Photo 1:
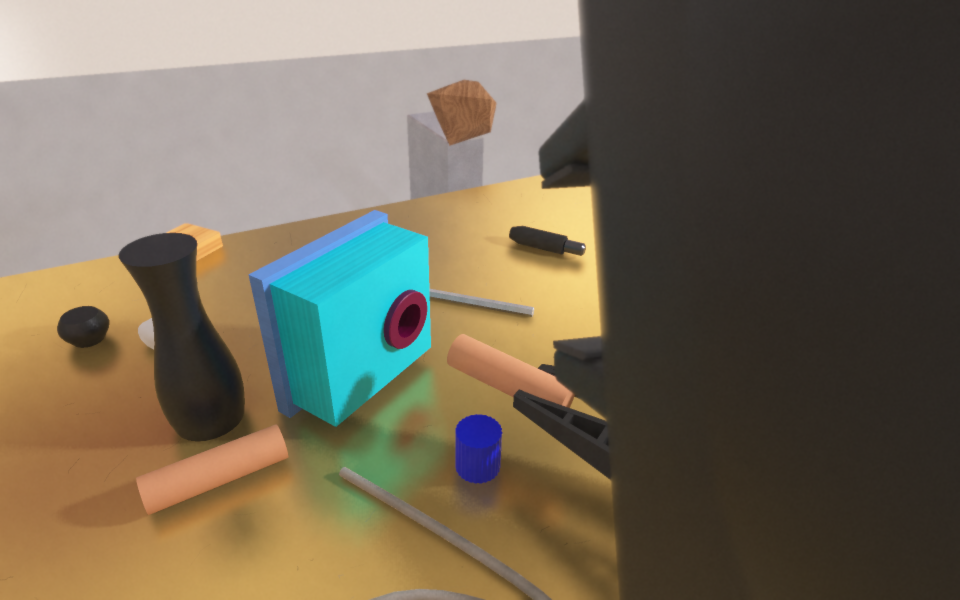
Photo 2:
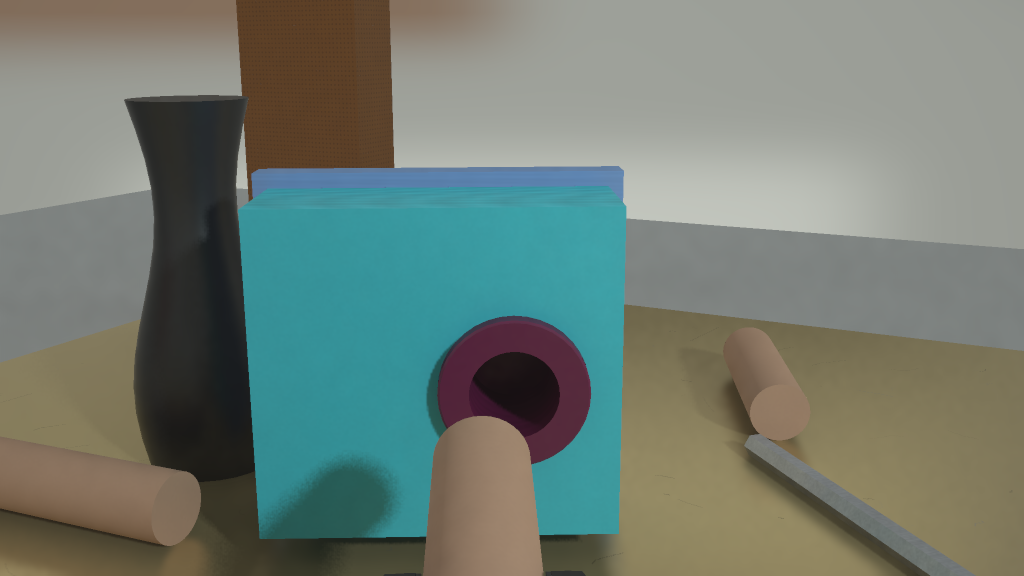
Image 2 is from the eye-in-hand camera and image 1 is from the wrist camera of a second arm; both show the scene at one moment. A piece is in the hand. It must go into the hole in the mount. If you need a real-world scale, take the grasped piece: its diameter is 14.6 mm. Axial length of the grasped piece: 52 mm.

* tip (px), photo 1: [456, 349]
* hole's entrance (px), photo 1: [409, 320]
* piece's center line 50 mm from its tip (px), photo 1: [562, 401]
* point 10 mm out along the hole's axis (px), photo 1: [427, 328]
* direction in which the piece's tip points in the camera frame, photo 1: [-0.84, -0.36, 0.41]
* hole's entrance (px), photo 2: [514, 395]
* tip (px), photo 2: [481, 460]
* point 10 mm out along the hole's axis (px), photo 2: [516, 415]
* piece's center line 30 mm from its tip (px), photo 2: [483, 572]
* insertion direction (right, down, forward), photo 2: [-0.02, -0.24, 0.97]
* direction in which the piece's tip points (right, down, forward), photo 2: [-0.03, -0.30, 0.95]
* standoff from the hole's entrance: 30.1 mm
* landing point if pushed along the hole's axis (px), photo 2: [481, 393]
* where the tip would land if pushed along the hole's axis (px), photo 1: [401, 326]
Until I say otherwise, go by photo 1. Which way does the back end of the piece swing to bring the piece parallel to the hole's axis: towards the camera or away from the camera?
towards
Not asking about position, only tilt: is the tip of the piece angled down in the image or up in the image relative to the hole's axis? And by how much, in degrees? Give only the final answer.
up, 3°
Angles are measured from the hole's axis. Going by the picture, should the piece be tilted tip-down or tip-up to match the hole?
tip-down
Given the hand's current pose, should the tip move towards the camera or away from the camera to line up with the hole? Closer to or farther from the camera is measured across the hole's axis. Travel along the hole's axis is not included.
away
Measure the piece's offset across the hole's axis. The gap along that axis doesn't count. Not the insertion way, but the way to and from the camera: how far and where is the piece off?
4.6 mm too close to the camera
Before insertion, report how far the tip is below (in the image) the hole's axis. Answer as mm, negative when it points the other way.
+3.7
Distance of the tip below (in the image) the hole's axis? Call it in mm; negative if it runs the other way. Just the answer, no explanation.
+3.7
